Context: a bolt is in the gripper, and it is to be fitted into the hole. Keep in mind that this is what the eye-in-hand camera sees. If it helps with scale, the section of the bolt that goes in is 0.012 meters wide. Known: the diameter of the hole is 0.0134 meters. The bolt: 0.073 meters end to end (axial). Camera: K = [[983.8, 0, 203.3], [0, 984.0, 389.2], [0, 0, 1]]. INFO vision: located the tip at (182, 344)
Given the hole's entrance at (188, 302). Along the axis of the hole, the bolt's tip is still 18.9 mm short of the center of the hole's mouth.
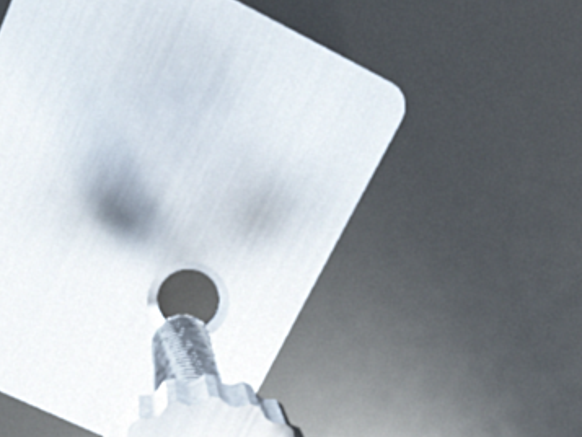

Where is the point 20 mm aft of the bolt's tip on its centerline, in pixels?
(186, 376)
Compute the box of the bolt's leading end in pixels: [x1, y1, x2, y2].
[152, 314, 211, 372]
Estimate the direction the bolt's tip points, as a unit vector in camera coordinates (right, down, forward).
[-0.06, -0.32, 0.95]
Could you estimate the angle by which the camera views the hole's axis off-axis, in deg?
14.2
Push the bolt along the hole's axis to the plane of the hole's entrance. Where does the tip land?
(181, 318)
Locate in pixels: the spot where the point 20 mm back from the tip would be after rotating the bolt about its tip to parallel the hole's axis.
(182, 377)
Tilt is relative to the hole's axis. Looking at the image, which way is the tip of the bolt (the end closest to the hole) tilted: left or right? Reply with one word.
left
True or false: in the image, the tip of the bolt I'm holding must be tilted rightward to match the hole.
True
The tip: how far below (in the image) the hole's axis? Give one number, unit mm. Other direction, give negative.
3.4
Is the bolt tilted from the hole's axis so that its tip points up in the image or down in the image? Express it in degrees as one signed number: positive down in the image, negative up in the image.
0.6
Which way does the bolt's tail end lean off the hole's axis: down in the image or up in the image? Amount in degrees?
0.6° up
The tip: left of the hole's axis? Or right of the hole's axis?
Left
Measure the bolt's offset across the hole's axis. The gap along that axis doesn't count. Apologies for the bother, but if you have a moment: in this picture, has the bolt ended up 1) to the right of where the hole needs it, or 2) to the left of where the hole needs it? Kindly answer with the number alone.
2
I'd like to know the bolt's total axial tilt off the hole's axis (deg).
2.2
